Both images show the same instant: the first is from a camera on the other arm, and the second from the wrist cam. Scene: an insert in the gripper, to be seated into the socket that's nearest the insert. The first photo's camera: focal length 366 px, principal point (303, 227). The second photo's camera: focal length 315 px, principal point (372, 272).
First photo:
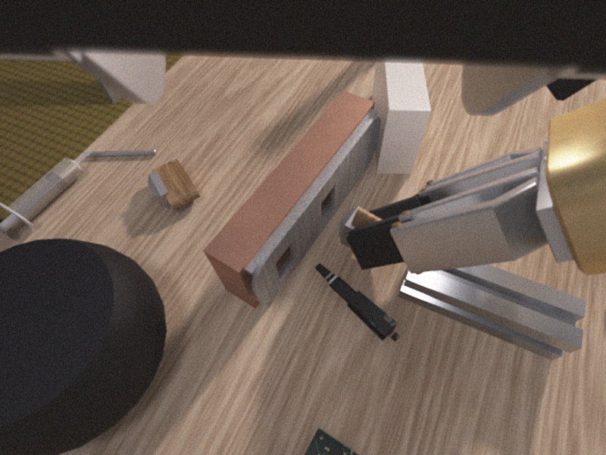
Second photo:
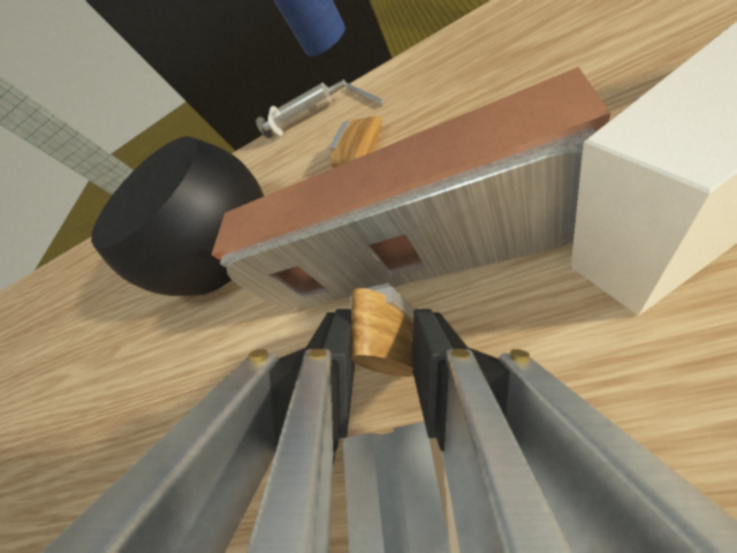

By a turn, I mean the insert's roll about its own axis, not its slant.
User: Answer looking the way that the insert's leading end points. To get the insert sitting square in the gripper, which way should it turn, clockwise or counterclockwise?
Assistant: Clockwise
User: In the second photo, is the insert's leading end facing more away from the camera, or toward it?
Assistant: Away
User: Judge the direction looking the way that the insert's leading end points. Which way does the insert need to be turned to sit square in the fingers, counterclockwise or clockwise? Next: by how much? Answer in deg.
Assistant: Clockwise, 27 deg
